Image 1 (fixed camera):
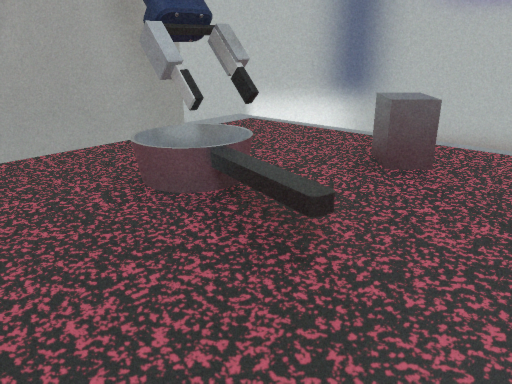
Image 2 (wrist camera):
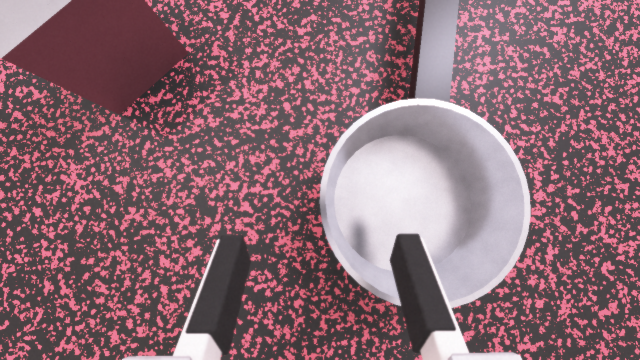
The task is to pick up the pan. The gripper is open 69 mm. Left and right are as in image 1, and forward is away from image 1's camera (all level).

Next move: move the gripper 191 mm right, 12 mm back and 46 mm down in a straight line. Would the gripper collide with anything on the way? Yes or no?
Yes
